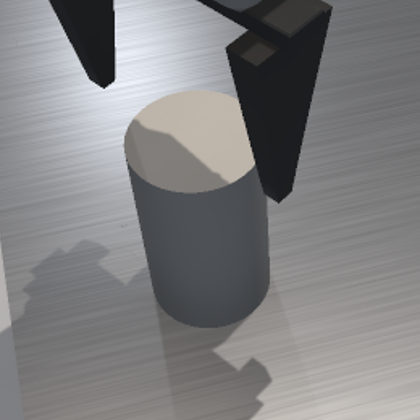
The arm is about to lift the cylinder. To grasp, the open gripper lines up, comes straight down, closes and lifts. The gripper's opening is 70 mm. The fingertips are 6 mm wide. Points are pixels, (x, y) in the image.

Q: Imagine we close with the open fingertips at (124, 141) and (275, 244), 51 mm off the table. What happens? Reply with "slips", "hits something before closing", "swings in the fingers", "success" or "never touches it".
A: success
